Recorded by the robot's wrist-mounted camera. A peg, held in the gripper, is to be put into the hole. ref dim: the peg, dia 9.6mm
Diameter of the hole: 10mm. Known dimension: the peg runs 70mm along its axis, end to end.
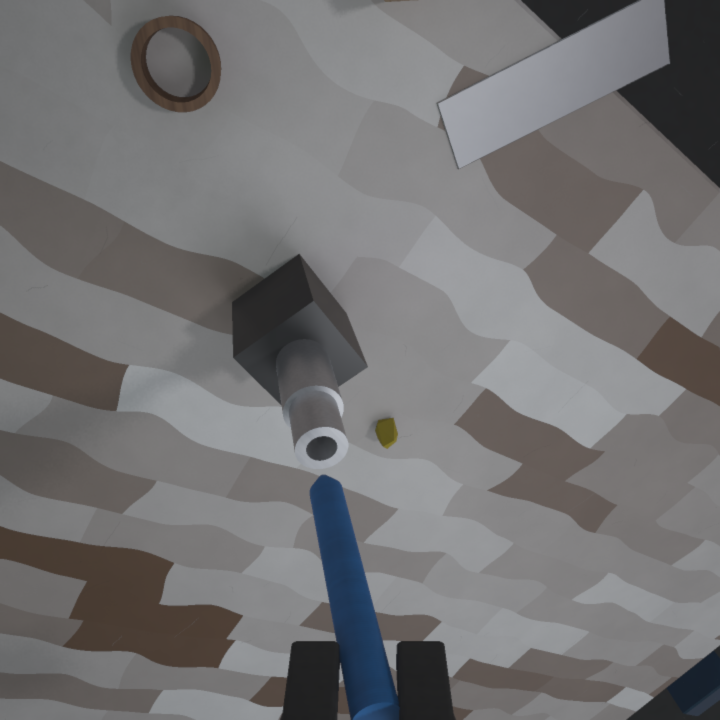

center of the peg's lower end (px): [323, 478]
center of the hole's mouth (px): [321, 448]
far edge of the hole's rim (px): [324, 460]
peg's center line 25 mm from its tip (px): [337, 540]
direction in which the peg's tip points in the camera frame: [-0.21, -0.46, 0.86]
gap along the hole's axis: 13 mm
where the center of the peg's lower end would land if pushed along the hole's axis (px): [317, 449]
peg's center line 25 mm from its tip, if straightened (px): [337, 545]
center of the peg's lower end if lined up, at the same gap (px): [328, 477]

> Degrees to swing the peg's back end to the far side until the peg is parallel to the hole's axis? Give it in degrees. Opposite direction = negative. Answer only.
4

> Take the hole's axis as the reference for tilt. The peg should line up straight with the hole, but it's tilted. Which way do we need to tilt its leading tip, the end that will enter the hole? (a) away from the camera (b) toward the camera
b

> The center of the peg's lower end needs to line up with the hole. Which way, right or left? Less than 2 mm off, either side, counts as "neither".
neither

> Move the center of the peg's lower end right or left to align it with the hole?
right
